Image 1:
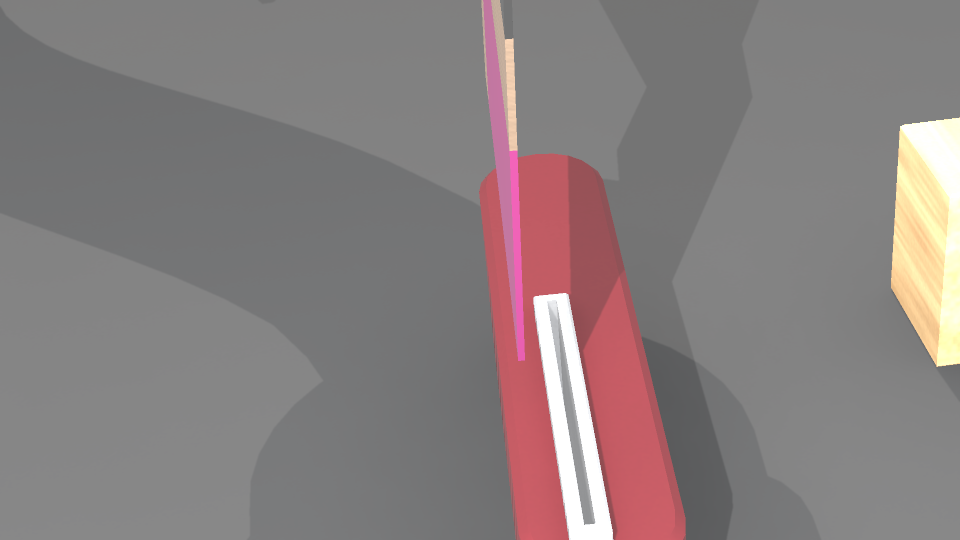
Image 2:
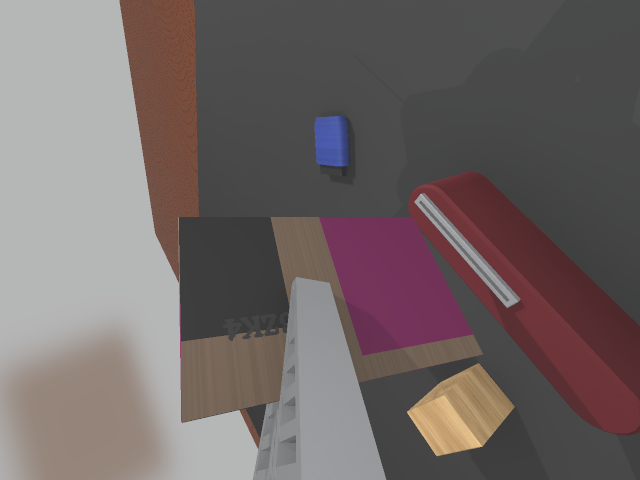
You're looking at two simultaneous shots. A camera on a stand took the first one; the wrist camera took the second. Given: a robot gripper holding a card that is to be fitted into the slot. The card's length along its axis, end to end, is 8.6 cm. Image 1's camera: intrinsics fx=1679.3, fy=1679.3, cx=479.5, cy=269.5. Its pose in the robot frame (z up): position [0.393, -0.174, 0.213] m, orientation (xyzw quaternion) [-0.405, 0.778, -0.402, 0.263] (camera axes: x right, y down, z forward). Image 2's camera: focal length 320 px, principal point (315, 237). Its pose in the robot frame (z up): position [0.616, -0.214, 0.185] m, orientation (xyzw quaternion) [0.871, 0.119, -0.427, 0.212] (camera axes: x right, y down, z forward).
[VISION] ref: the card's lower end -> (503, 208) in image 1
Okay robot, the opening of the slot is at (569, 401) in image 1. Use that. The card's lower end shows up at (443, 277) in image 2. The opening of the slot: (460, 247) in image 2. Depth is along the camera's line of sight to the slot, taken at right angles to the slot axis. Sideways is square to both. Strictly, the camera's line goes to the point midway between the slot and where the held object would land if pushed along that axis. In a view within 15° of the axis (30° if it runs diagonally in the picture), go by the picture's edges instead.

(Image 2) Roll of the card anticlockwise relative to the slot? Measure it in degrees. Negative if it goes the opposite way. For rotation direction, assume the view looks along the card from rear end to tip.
0

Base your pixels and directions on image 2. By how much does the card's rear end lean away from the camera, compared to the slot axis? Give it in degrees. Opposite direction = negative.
+4

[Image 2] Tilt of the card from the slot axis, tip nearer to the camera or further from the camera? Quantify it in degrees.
nearer, 4°

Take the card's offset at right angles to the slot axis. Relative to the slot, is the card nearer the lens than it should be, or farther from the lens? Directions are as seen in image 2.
Nearer

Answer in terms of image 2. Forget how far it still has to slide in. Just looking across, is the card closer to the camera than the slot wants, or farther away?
closer
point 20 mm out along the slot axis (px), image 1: (561, 289)
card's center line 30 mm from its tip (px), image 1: (496, 55)
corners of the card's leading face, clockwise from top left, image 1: (486, 82), (492, 82), (524, 352), (517, 353)
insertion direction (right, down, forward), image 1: [0.08, 0.84, 0.54]
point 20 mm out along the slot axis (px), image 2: (433, 261)
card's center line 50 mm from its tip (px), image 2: (312, 289)
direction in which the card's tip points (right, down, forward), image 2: [0.92, -0.02, 0.38]
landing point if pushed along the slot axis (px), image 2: (485, 253)
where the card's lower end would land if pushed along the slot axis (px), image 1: (518, 375)
